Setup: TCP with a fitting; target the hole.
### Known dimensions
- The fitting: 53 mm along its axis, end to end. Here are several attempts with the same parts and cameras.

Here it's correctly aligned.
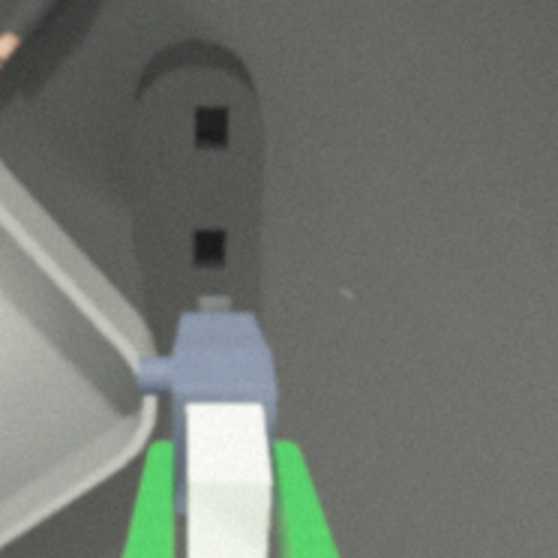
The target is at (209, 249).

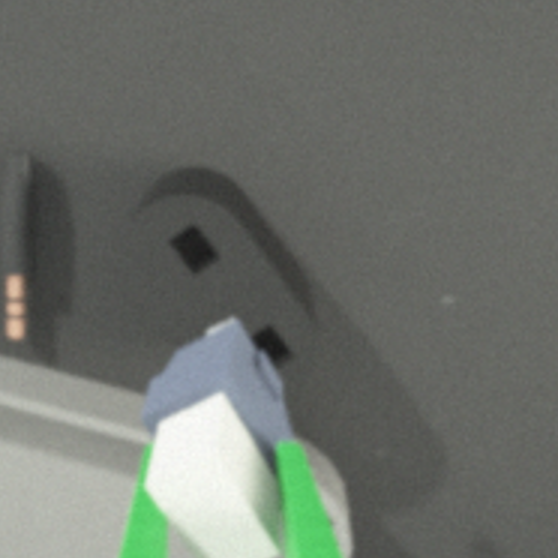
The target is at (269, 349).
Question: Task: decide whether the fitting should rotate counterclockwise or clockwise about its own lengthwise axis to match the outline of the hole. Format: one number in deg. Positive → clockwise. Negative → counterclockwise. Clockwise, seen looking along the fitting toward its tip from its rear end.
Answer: -6

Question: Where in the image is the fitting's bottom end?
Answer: (232, 340)
